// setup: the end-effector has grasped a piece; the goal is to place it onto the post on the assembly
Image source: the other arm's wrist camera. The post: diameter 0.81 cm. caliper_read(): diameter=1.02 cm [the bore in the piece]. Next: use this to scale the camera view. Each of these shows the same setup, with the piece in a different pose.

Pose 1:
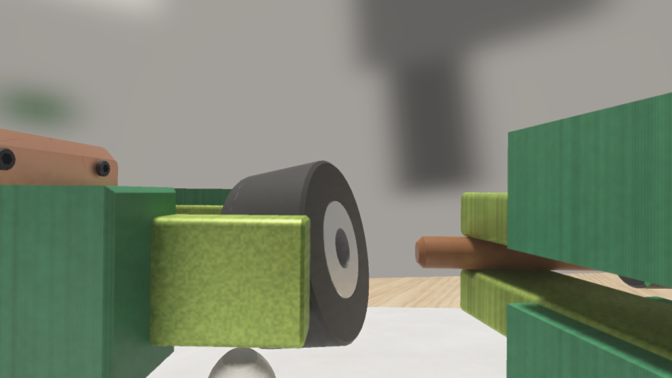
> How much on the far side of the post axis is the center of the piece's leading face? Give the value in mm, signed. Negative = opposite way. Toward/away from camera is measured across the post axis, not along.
-0.5
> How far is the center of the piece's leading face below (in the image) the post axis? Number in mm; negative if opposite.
-0.7
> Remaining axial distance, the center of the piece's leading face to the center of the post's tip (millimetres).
18.7 mm

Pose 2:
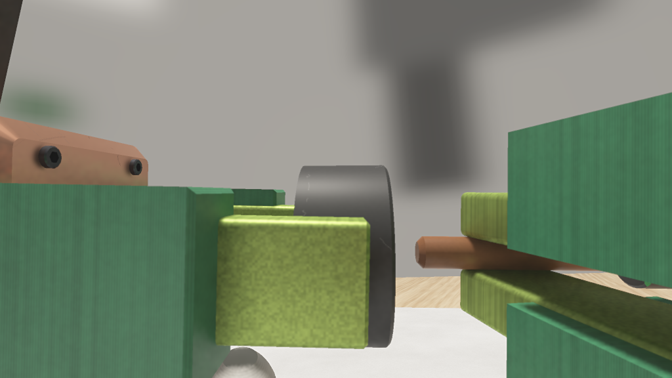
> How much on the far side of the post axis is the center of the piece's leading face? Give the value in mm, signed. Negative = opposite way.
2.8
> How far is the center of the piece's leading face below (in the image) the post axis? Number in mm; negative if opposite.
0.2
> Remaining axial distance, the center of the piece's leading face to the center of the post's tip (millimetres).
7.5 mm

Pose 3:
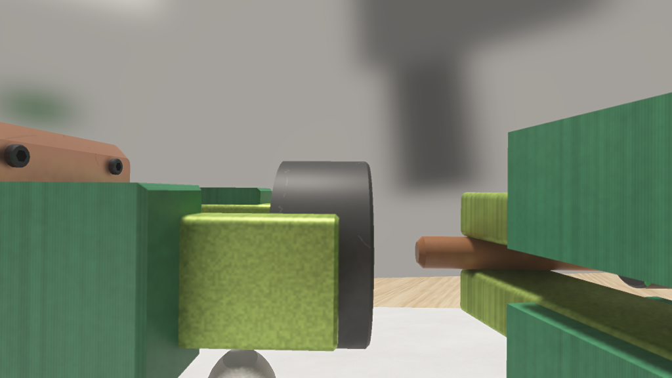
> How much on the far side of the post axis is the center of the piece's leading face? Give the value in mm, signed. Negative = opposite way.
0.0
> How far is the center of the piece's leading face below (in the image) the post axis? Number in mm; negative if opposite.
0.0
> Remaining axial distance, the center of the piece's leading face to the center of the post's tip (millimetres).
12.4 mm

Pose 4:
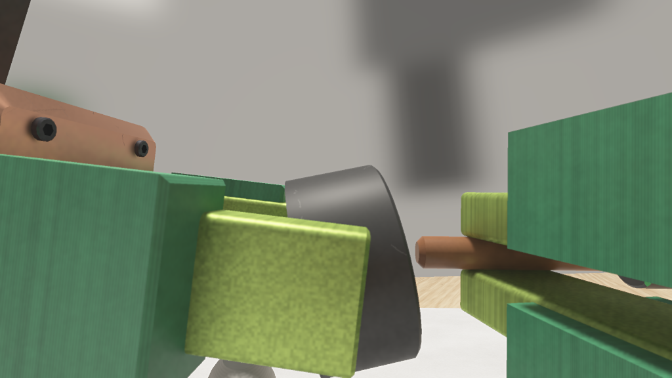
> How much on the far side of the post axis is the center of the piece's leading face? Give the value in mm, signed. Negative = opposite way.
-3.9
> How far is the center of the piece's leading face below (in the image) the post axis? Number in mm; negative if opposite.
1.2
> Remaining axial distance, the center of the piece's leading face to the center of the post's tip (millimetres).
7.2 mm

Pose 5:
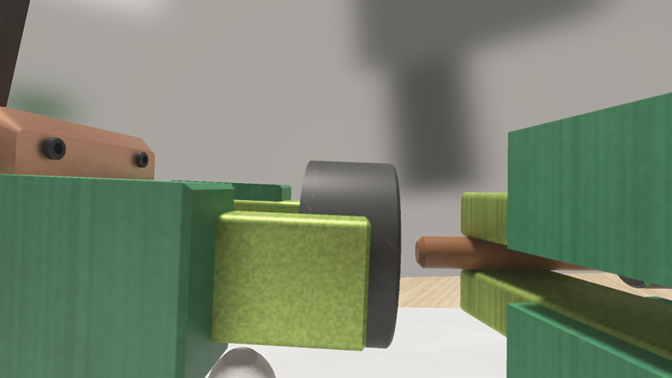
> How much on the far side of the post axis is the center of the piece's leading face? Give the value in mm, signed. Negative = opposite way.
1.4
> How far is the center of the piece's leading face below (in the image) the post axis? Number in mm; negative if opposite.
0.2
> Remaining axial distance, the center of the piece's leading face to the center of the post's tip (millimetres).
6.7 mm

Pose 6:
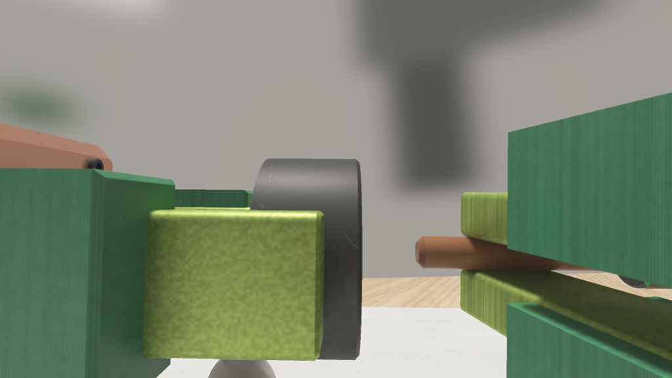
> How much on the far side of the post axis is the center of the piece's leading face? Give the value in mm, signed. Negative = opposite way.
-5.8
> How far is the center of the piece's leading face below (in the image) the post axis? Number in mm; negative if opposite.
0.9
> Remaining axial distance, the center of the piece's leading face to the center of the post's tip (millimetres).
15.0 mm

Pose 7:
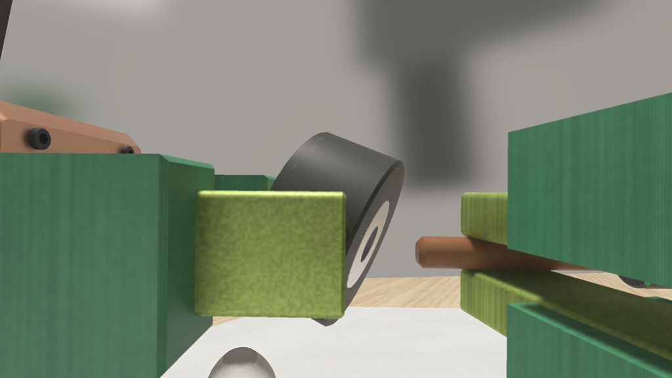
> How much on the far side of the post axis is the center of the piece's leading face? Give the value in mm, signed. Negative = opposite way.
1.0
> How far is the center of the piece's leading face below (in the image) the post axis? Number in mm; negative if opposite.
-1.8
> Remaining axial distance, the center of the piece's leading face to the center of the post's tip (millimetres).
11.8 mm

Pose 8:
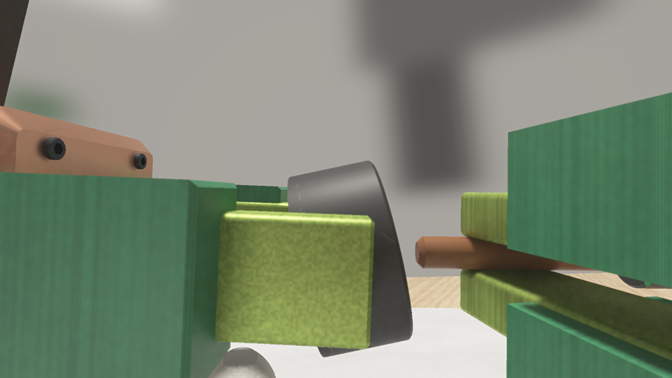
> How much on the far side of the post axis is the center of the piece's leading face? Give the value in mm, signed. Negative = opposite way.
1.9
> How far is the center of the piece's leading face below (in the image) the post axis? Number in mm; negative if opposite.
-1.4
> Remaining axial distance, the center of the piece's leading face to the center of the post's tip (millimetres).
6.9 mm
